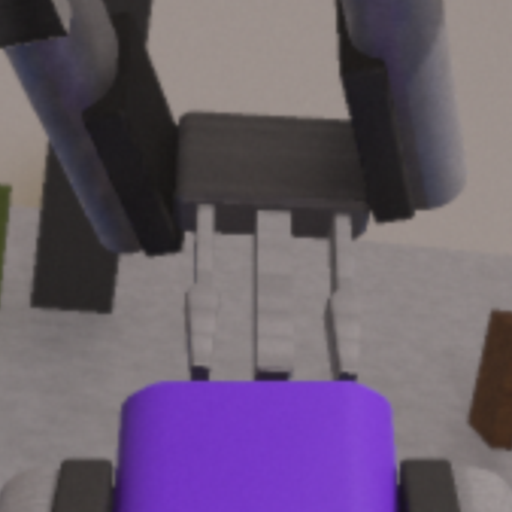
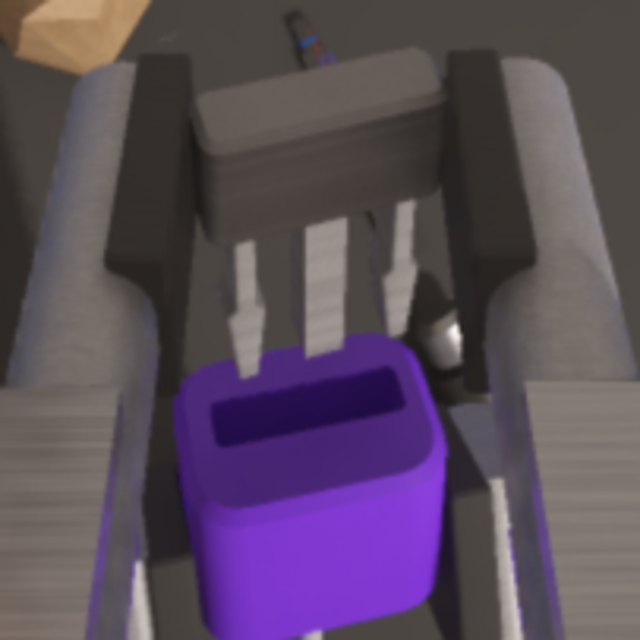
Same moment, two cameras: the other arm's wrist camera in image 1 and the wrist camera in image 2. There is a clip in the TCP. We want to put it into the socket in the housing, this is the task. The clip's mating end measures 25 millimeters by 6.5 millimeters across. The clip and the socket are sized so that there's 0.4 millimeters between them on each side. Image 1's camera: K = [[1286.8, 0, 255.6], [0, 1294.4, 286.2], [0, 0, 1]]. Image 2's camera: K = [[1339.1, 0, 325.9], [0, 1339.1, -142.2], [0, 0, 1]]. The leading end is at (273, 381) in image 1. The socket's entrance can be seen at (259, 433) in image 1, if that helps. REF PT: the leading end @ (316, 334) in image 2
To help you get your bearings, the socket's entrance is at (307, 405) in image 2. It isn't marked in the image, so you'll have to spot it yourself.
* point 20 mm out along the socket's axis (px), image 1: (258, 309)
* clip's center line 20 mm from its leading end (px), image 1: (272, 259)
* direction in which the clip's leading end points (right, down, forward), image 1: [0.00, 0.84, -0.55]
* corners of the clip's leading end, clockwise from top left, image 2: (226, 335), (388, 292), (405, 332), (239, 378)
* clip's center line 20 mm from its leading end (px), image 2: (317, 233)
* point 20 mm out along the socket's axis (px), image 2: (305, 302)
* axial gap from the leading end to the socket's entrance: 10.0 mm
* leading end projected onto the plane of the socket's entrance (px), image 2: (316, 384)
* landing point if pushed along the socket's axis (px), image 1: (273, 445)
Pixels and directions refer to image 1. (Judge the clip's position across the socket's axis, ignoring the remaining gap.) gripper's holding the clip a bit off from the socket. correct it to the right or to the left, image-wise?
to the left
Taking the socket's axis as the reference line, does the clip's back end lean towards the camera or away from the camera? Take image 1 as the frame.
towards
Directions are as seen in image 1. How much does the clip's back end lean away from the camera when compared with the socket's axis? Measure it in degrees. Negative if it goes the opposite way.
-4
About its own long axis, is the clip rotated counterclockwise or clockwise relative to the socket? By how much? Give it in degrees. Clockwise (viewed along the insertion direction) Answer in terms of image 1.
5° counterclockwise
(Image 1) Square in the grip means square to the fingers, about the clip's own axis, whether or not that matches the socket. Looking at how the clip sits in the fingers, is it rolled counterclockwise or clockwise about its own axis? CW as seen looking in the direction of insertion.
counterclockwise
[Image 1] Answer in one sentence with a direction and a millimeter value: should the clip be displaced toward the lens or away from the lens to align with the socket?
It should be displaced 3.0 mm toward the lens.
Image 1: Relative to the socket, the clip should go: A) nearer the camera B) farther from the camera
A
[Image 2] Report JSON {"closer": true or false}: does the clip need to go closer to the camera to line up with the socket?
{"closer": true}
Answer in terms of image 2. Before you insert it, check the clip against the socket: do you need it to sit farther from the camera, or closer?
Closer
